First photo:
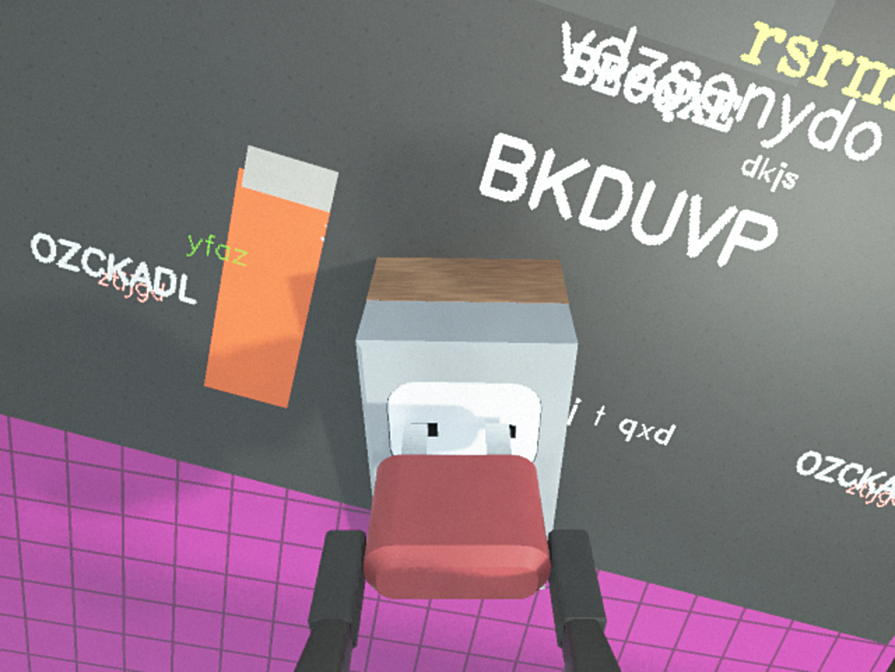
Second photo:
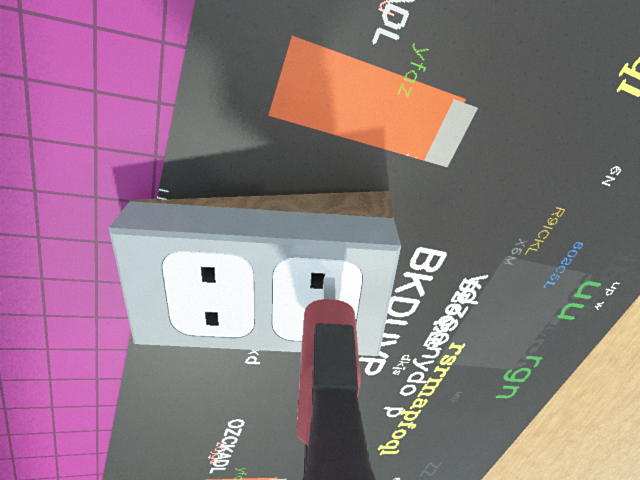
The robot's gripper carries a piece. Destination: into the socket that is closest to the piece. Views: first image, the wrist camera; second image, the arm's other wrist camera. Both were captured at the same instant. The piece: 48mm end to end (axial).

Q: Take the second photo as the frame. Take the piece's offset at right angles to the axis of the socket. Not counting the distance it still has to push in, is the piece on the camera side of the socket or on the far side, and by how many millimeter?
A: On the camera side, 1.7 mm.
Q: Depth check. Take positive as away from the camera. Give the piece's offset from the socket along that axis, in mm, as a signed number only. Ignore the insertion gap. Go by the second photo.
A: -1.7
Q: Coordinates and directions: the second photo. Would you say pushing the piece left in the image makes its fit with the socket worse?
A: No
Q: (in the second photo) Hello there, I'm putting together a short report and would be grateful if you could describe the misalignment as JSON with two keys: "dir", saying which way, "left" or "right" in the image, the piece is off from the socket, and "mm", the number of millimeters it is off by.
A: {"dir": "right", "mm": 4.1}
